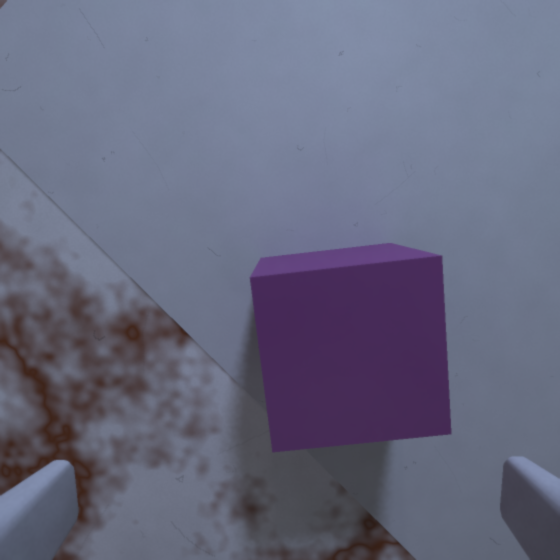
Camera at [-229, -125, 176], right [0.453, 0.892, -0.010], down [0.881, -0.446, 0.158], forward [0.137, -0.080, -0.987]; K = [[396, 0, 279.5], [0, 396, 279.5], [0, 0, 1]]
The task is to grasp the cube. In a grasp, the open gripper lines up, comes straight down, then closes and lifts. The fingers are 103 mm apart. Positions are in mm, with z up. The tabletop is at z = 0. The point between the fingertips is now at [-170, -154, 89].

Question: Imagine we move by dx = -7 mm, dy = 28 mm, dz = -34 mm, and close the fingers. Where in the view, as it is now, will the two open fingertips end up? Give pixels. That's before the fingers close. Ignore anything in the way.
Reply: [192, 363] and [515, 360]

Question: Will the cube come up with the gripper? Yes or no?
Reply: Yes
